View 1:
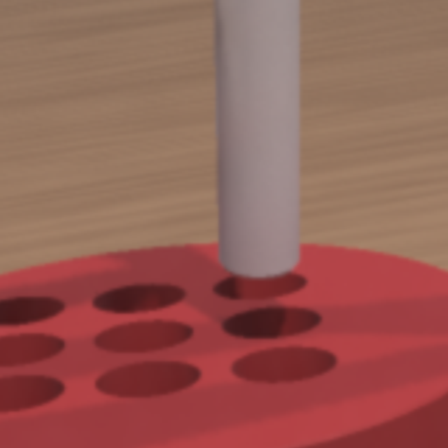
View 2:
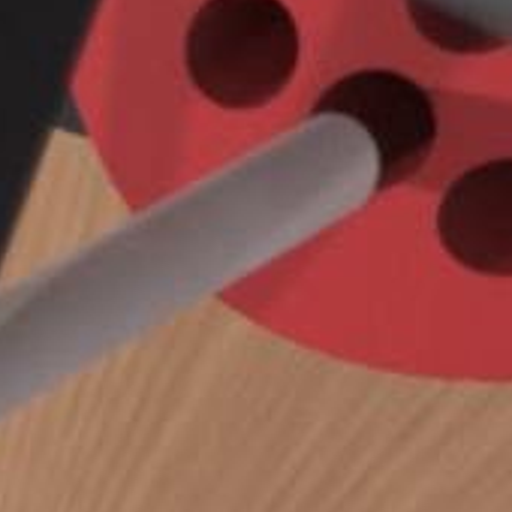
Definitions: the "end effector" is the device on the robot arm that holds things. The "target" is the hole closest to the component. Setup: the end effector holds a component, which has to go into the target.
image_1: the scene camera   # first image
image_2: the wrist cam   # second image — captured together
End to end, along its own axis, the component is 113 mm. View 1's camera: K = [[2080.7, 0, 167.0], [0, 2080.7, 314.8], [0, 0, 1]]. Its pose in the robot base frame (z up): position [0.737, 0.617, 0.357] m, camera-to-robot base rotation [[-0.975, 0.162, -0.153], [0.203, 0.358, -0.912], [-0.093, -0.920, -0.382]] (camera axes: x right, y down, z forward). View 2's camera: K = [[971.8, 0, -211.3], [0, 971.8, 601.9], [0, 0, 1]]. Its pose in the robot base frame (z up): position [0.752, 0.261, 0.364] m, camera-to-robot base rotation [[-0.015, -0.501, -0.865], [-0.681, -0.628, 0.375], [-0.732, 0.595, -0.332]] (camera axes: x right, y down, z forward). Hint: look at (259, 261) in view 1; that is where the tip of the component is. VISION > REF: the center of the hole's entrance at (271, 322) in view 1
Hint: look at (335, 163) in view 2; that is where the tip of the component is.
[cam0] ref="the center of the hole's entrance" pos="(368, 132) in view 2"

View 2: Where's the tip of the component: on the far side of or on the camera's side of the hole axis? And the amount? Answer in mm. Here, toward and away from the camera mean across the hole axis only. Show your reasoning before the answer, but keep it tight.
View 2: tip at (335, 163), hole at (368, 132)
View 1: tip at (259, 261), hole at (271, 322)
Let g be the gap along the axis, d the offset away from view 2's camera, and s the offset to the right in view 2
s ≈ -0.3 mm
In view 2 it looks 4.9 mm out along the axis: 0.53 g + 0.85 d = 4.9
In view 1 it looks 10.3 mm out along the axis: 0.95 g - 0.02 d + 0.31 s = 10.3
Solving: g = 10.9 mm, d = -1.0 mm
Answer: 1.0 mm to the camera's side
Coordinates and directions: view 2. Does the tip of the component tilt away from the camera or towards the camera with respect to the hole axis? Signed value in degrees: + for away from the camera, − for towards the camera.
-5
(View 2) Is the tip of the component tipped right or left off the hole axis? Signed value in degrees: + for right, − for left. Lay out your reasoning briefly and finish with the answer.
Tip at (335, 163)
50 mm back along its center line: (55, 322)
If it were straight, that would be at (133, 371)
The difference has a component of 91.0 px left
At about 8.28 px/mm, that's 91.0 / 8.28 = 11.0 mm
Its rear end leans asin(11.0 / 50) = 13° that way, so its tip points right
Answer: 13
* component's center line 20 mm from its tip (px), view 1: (258, 155)
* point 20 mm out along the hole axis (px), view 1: (261, 209)
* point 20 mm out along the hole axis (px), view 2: (299, 204)
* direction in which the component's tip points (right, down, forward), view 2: [0.83, -0.50, 0.24]
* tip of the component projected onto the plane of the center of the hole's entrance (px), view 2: (373, 124)
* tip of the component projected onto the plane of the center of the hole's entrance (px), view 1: (264, 323)
